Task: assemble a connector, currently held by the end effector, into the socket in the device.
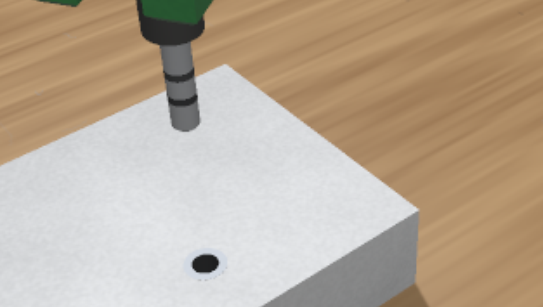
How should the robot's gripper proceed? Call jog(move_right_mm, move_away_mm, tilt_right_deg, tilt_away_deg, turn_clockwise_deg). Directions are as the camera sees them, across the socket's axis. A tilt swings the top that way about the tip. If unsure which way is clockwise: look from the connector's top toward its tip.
jog(0.0, 0.0, 0, 0, 0)

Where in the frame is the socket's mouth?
(205, 263)

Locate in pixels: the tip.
(186, 125)

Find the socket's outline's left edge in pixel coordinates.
(191, 265)

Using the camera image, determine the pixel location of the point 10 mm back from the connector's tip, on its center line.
(177, 57)

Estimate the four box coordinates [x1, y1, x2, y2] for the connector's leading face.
[176, 119, 196, 131]

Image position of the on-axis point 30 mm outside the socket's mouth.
(180, 86)

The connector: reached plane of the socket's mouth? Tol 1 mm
No

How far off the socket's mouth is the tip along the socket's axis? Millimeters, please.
24.1 mm

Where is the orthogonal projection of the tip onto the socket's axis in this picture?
(186, 125)

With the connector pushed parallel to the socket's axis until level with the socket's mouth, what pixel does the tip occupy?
(205, 263)
